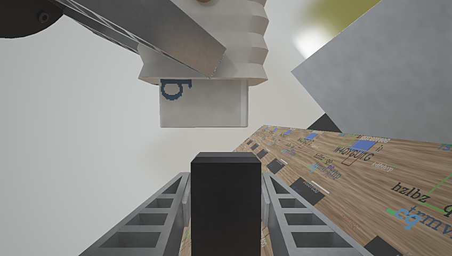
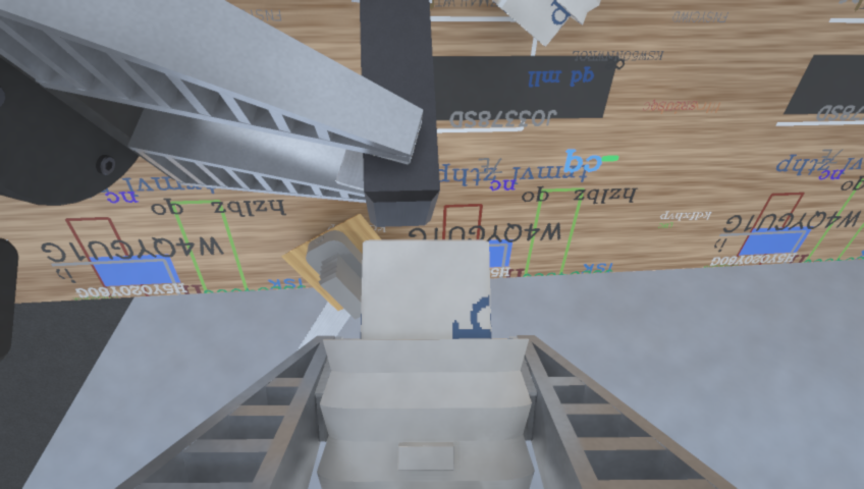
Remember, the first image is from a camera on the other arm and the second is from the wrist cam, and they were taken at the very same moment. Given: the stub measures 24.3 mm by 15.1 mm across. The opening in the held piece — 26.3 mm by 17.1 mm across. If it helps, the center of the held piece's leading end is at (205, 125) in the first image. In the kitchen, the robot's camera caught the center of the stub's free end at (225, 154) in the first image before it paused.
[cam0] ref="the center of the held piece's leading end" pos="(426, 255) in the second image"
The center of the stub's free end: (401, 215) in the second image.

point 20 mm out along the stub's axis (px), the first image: (225, 100)
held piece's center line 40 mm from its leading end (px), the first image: (204, 19)
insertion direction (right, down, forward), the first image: [0.00, 1.00, 0.04]
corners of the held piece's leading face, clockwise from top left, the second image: (361, 239), (490, 239), (472, 267), (379, 267)
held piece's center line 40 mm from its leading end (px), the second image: (426, 469)
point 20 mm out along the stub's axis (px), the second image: (405, 305)
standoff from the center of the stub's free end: 10.7 mm
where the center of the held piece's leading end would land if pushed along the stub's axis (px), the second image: (423, 204)
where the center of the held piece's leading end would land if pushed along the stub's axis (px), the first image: (205, 152)

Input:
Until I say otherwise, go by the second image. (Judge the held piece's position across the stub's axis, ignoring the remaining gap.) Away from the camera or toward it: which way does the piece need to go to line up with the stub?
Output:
away

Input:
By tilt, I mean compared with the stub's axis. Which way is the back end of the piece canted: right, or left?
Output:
It's canted left.

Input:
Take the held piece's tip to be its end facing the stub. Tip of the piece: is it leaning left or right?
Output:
Right.

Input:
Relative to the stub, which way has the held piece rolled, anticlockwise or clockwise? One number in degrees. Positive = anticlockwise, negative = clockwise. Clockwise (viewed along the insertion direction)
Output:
4
